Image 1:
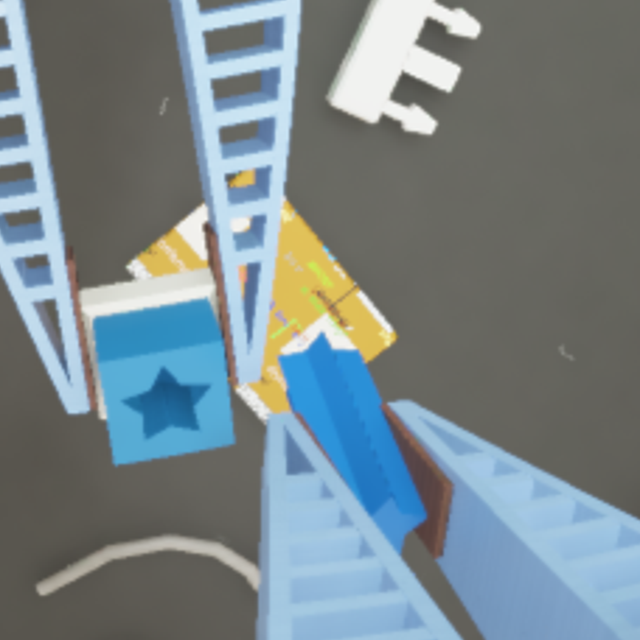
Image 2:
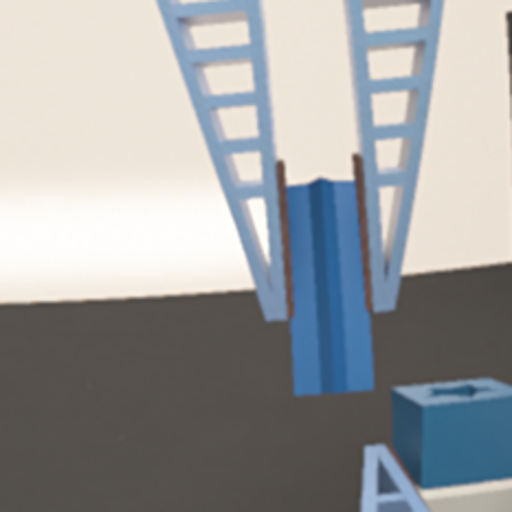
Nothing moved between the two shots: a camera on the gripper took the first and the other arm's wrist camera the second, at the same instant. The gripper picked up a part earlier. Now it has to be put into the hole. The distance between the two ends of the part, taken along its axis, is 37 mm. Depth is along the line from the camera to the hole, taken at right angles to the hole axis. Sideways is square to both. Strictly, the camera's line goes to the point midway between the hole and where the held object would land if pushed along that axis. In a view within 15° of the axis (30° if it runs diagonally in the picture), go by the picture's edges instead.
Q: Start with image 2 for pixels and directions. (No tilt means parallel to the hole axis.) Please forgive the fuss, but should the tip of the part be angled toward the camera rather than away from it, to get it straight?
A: No
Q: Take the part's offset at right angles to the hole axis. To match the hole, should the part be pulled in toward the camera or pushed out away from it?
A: Pushed out
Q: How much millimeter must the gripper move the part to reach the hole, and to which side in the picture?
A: 22.1 mm to the right
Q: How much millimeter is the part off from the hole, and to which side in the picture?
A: 22.1 mm to the left
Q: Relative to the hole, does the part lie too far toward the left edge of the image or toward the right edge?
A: It lies too far toward the left edge.
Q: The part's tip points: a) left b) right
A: b
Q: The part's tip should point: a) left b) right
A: a
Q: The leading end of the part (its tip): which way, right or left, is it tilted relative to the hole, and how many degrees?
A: Right, 3°
